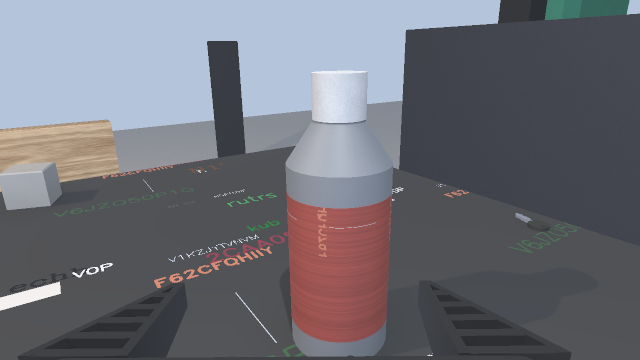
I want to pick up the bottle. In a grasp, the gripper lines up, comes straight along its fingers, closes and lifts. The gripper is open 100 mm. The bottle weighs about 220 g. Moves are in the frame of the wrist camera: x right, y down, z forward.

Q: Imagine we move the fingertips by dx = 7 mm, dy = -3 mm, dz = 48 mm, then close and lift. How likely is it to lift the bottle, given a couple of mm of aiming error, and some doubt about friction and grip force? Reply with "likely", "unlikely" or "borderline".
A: borderline
